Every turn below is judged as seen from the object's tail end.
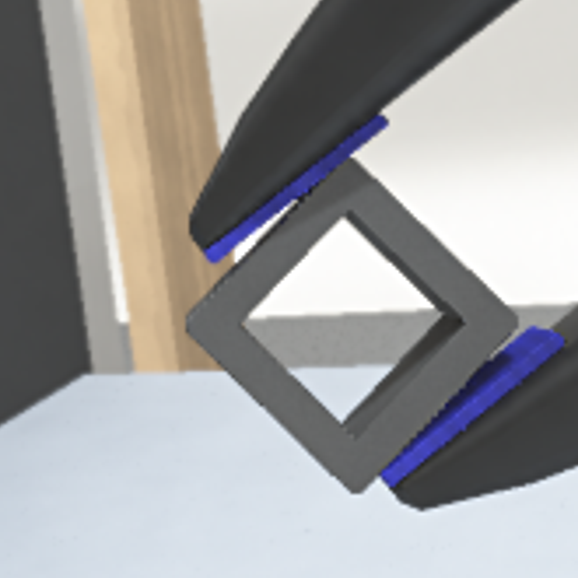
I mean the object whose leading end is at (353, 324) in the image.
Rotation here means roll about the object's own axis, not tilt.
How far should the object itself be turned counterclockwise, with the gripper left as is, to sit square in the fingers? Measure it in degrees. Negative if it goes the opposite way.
7

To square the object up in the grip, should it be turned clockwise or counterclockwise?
counterclockwise
